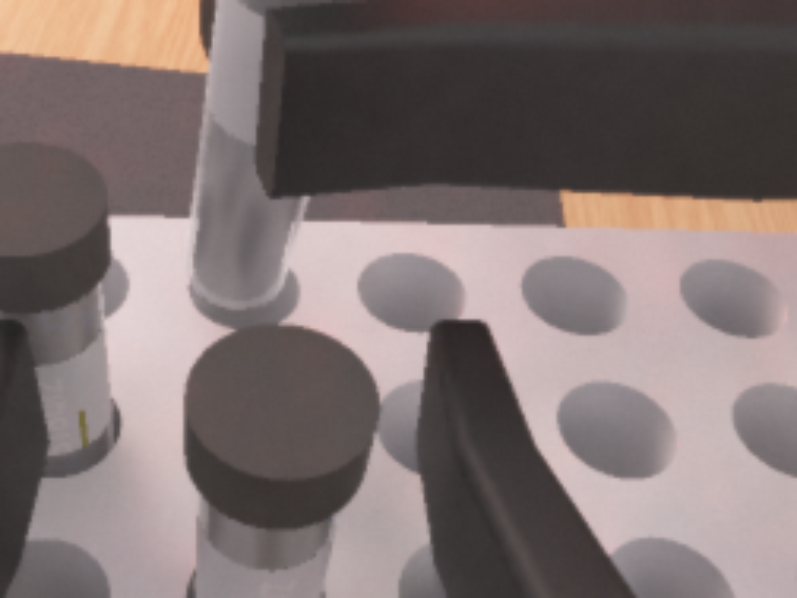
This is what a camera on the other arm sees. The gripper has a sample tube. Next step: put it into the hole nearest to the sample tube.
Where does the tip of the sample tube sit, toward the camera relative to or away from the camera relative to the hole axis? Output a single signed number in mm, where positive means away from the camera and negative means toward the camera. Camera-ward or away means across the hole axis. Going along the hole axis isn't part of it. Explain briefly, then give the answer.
Tip at x=235, y=269, hole at x=244, y=288
Gap along the axis ≈ 7.8 mm
Pushed straight in, it lands at x=233, y=300
Its miss has a component of 12.9 px toward the camera
Scale that way ≈ 4.06 px/mm
Offset = 12.9 / 4.06 = 3.2 mm
Answer: -3.2
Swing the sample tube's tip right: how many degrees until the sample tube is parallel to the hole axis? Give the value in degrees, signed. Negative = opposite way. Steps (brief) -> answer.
Tip at x=235, y=269
20 mm back along its center line: x=249, y=198
If it were straight, that would be at x=240, y=179
The difference has a component of 10.4 px right
At about 6.42 px/mm, that's 10.4 / 6.42 = 1.6 mm
Its top leans asin(1.6 / 20) = 5° that way, so its tip points left
Answer: +5
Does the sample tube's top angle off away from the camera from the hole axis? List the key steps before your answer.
If it were straight, the sample tube would be seen about 45° from end-on
It's seen about 34° from end-on
Its top leans 45 - 34 = 11° toward the camera, so its tip points away from the camera
Answer: no
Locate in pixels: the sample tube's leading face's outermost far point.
x=238, y=232
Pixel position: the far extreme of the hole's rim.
x=247, y=249
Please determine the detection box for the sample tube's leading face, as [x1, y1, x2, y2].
[189, 231, 279, 308]
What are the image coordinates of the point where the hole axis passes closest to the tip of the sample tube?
x=247, y=257
